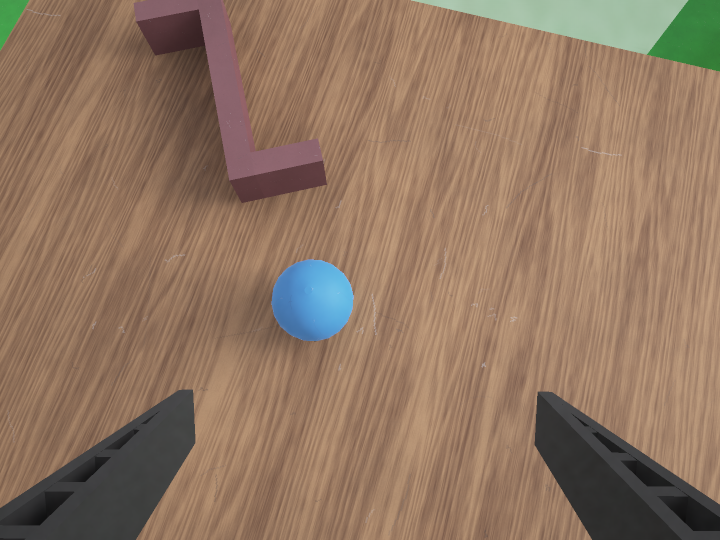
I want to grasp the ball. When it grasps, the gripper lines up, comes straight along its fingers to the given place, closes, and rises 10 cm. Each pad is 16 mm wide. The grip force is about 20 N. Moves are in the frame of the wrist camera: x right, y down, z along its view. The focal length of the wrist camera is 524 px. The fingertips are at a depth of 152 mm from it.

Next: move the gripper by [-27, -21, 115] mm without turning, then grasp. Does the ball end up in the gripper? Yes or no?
No
